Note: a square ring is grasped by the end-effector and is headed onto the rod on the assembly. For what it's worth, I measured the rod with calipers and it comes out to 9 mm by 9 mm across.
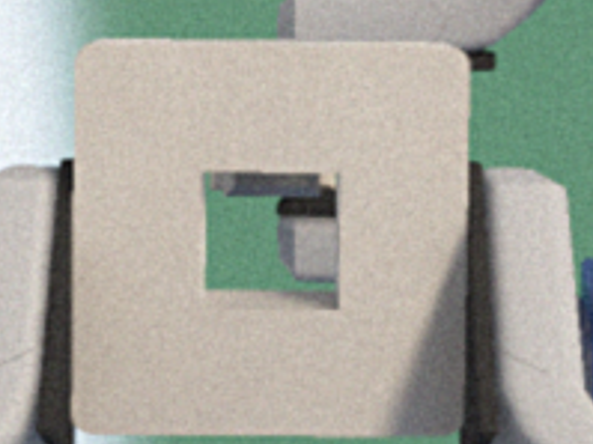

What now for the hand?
Shift the square ring 4.6 mm toward the top of the picture. Then push it straight on.
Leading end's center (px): (270,225)
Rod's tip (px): (271,149)
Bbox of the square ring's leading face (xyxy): [83, 38, 458, 409]
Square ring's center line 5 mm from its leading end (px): (270,236)
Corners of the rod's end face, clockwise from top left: (234,112), (309,112), (309,186), (234,186)
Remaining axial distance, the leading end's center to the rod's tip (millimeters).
Can't tell exactly when looking along the axis: roughly 6 to 21 mm. A side view would settle it.
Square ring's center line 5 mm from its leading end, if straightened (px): (270,236)
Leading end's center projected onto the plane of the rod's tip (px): (271,198)
